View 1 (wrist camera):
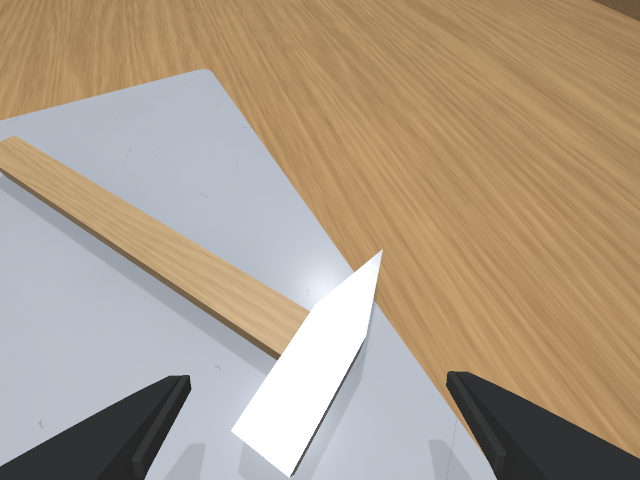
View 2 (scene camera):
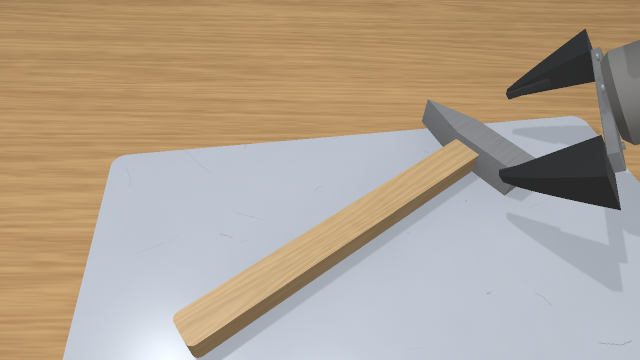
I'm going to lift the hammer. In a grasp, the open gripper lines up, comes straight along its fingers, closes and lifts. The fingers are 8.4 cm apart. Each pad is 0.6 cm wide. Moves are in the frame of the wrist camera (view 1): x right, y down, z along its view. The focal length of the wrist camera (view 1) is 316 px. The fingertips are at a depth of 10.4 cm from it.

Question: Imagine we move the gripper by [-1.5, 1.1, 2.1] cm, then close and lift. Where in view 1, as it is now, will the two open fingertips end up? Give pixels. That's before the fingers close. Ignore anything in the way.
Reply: [175, 385] and [387, 382]

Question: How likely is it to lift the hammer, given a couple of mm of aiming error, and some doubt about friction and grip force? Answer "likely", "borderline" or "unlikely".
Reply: likely
